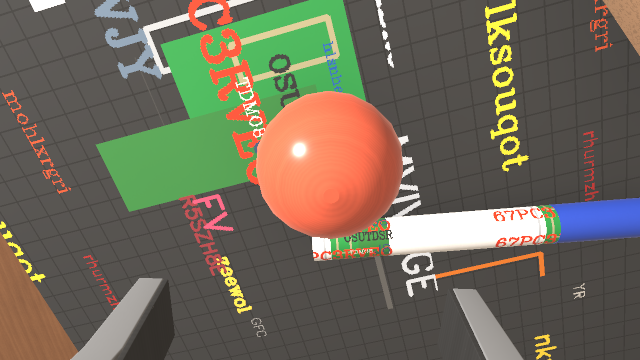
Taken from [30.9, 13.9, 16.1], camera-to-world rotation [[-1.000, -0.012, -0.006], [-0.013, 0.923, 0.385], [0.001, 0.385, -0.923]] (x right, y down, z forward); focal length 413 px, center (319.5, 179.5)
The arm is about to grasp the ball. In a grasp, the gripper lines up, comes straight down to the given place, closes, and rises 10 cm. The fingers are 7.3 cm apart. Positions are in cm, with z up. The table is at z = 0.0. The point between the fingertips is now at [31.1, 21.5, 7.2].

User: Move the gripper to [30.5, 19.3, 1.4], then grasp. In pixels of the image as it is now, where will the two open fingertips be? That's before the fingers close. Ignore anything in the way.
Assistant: [232, 159] and [424, 166]

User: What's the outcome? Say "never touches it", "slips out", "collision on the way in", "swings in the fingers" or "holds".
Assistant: holds

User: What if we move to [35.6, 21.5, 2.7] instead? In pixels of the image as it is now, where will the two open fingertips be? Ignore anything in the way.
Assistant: [90, 225] and [289, 232]

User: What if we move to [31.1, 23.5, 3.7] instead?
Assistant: [210, 289] and [409, 296]

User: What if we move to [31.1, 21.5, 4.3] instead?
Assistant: [200, 249] and [418, 257]

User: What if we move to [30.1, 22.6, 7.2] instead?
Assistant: [214, 339] and [474, 347]
